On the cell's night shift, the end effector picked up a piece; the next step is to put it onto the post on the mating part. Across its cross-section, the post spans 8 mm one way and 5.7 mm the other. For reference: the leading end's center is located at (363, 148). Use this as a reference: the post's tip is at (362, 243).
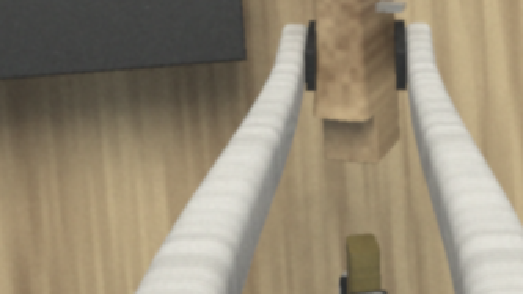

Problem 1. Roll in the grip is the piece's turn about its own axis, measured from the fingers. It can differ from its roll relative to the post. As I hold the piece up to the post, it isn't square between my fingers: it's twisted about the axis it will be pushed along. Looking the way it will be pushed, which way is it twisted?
Clockwise

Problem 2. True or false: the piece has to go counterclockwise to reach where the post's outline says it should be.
True.

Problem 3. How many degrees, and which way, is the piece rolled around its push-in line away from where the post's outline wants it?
30° clockwise.

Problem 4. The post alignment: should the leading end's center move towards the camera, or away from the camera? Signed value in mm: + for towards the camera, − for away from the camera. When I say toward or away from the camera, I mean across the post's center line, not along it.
-3.6

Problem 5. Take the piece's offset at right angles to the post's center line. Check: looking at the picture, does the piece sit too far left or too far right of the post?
Too far right

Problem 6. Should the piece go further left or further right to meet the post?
left

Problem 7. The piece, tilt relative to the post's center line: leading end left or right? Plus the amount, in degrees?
Right, 1°

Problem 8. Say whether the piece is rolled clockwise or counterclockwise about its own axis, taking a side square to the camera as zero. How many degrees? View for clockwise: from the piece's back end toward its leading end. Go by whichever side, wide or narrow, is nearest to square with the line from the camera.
Clockwise, 22°
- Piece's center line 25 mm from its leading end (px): (356, 14)
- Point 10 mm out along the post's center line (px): (361, 193)
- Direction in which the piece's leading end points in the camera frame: [0.04, 0.96, 0.26]
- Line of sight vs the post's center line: 64°
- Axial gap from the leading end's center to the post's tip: 20.2 mm
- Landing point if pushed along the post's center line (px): (366, 252)
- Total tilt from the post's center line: 2°
